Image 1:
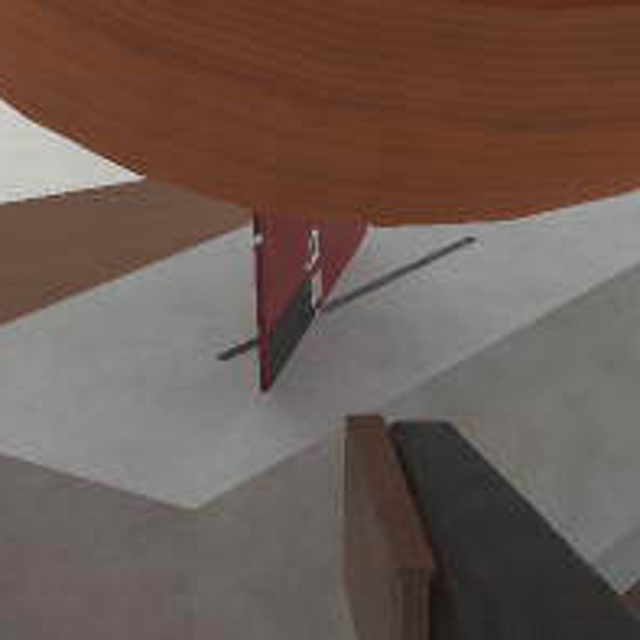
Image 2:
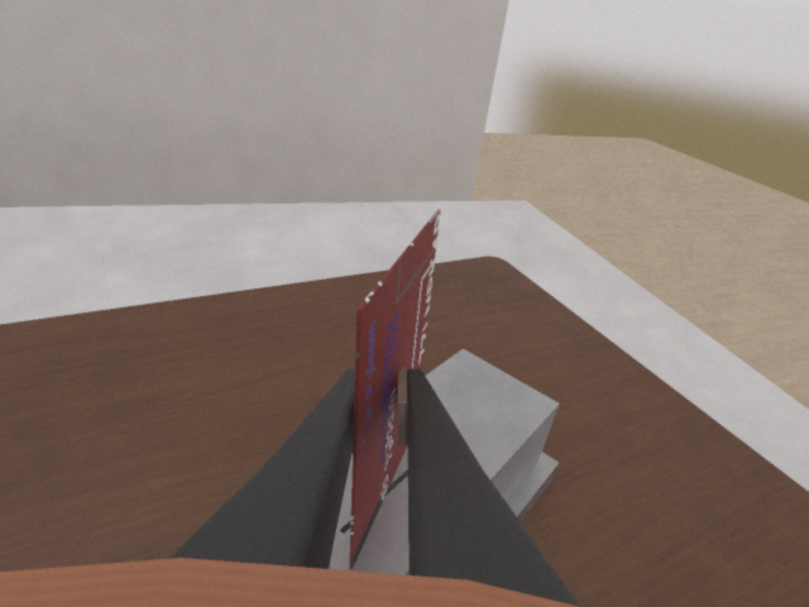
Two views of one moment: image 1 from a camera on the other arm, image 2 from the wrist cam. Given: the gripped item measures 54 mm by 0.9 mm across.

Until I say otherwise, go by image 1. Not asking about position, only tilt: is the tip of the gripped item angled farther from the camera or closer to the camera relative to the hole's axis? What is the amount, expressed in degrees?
farther, 1 deg
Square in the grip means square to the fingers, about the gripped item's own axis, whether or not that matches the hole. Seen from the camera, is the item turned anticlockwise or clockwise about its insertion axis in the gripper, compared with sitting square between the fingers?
Clockwise
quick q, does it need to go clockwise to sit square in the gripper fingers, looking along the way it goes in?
no
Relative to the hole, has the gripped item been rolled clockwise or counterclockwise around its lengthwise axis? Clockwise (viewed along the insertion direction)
counterclockwise
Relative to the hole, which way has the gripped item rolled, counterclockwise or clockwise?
counterclockwise
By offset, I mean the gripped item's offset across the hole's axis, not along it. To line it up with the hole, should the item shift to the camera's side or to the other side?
the other side
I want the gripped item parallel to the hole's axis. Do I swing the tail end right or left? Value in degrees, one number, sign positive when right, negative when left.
2
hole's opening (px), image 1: [356, 293]
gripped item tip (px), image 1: [318, 306]
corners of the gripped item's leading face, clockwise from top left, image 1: [357, 237], [364, 238], [271, 388], [263, 388]
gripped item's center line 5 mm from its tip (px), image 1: [317, 265]
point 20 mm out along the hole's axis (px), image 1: [357, 129]
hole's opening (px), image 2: [402, 477]
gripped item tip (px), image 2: [386, 491]
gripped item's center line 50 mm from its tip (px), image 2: [396, 370]
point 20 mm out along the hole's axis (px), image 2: [409, 434]
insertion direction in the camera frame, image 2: [-0.11, 0.85, 0.52]
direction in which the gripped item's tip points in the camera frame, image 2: [-0.08, 0.85, 0.53]
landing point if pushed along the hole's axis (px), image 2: [385, 492]
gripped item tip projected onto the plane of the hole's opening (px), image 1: [318, 312]
